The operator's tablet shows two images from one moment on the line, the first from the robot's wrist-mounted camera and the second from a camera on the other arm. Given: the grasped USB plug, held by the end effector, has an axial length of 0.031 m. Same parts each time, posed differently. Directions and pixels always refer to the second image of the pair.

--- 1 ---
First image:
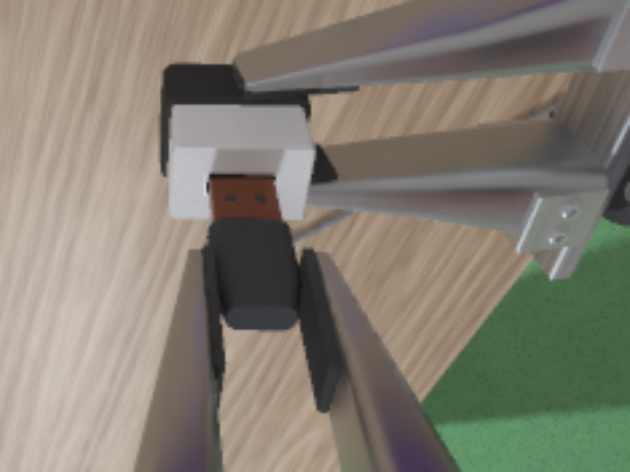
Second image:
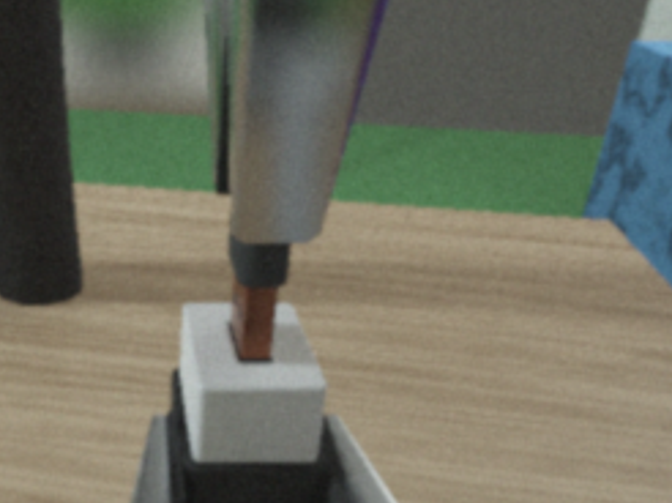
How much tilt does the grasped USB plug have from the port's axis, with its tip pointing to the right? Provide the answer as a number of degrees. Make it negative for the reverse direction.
0.0

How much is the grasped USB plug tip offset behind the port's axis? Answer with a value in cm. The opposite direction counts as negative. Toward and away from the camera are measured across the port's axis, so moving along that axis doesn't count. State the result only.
0.00

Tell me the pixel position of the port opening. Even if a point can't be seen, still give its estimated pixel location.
(249, 341)

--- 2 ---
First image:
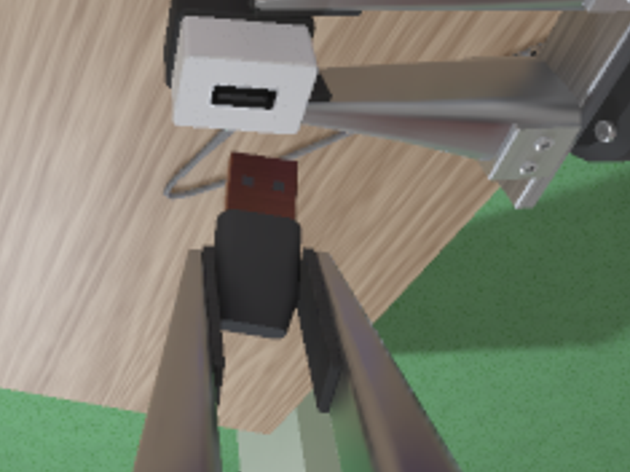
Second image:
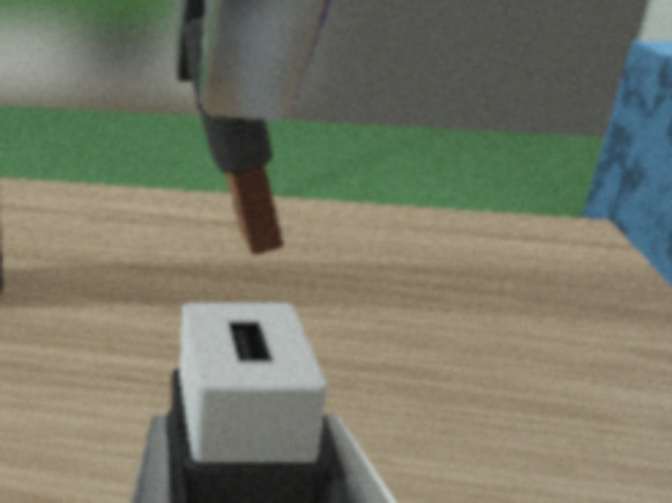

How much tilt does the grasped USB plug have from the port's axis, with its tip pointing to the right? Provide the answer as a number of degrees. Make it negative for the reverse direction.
17.5

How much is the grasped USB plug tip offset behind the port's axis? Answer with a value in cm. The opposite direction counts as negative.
-0.18

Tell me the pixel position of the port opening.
(249, 341)

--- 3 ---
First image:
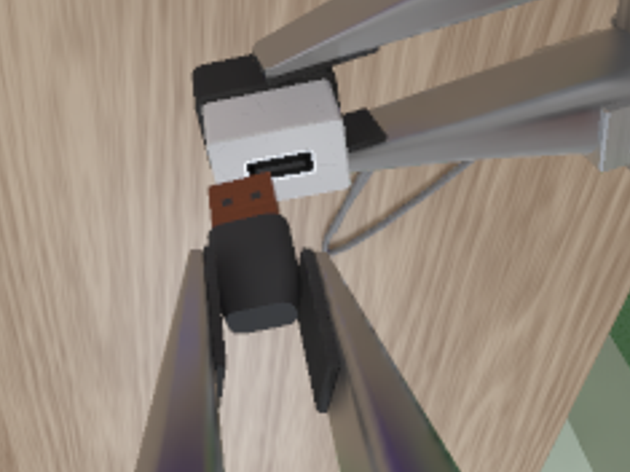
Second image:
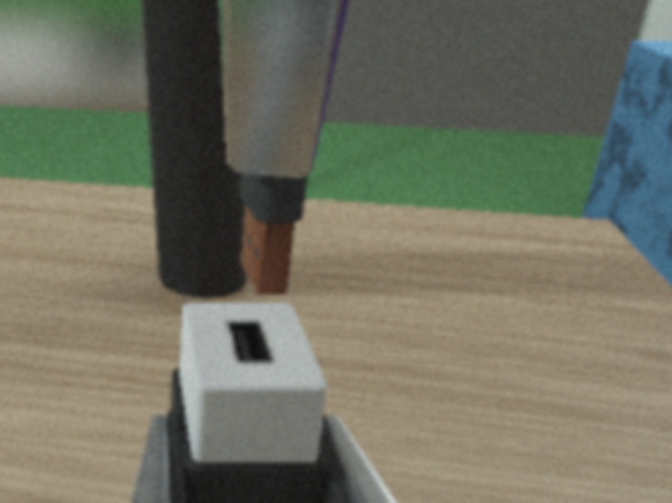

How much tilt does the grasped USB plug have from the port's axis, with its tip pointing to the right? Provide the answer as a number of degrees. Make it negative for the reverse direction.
-0.1

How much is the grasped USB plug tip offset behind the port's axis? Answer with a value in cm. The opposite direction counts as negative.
0.83

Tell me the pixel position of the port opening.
(249, 341)

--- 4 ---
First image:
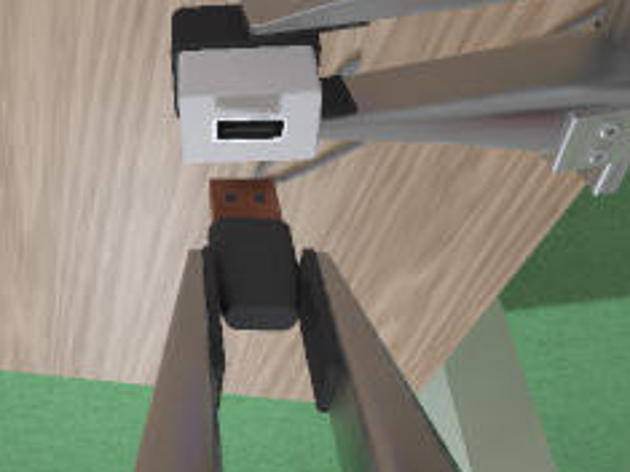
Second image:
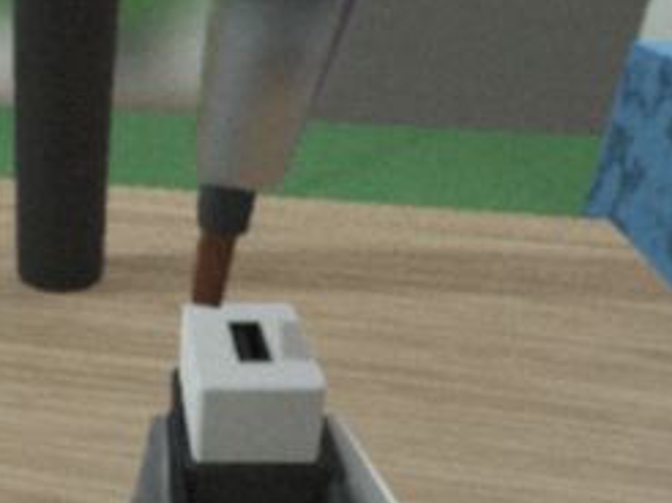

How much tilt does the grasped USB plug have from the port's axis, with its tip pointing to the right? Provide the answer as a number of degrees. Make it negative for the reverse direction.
-7.6

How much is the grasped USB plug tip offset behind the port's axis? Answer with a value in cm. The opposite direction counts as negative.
0.08

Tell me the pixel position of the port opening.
(249, 341)

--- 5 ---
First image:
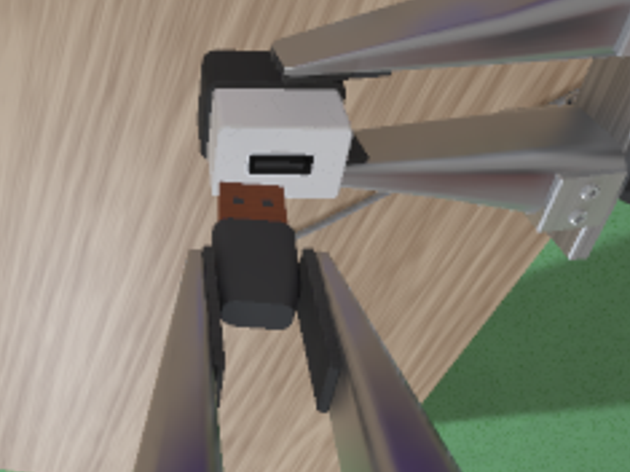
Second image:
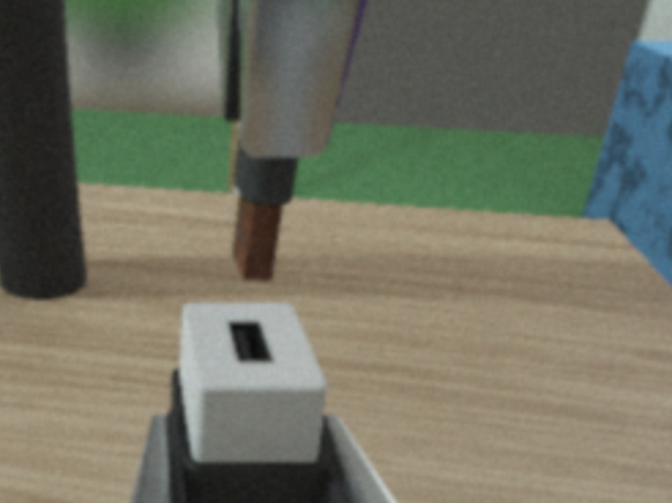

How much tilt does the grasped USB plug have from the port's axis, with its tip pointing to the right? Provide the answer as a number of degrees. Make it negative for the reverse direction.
-2.6

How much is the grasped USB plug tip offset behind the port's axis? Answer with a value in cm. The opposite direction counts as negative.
0.71

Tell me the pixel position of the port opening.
(249, 341)
